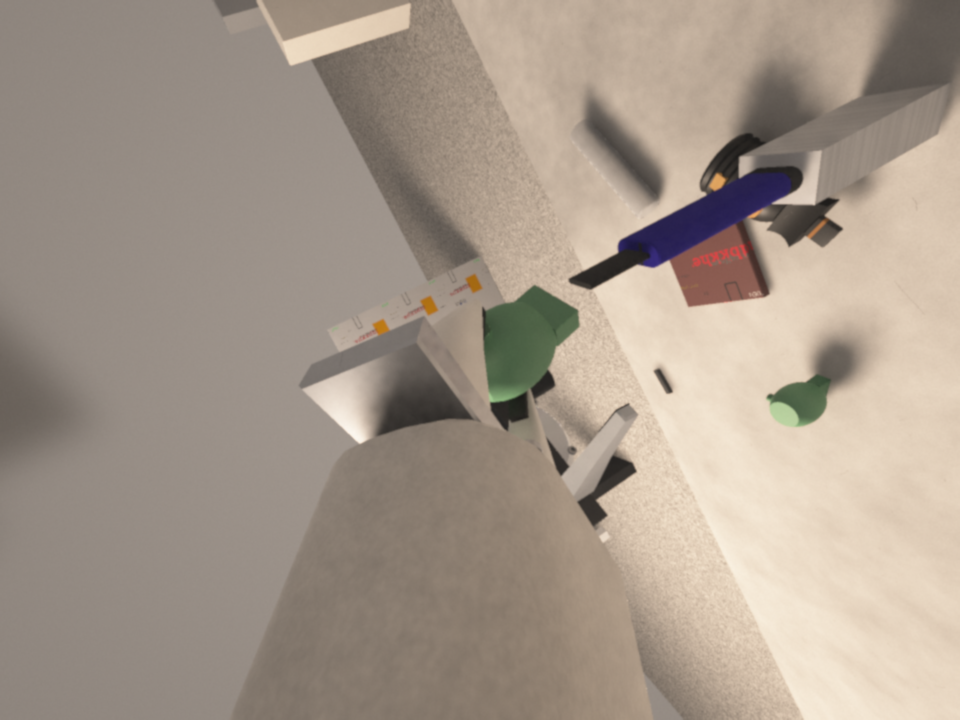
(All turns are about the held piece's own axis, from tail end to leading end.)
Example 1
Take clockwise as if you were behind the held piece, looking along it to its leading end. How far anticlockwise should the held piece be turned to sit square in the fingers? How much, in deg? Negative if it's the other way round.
20

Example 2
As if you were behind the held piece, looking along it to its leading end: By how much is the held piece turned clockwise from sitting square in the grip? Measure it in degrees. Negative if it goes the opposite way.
20
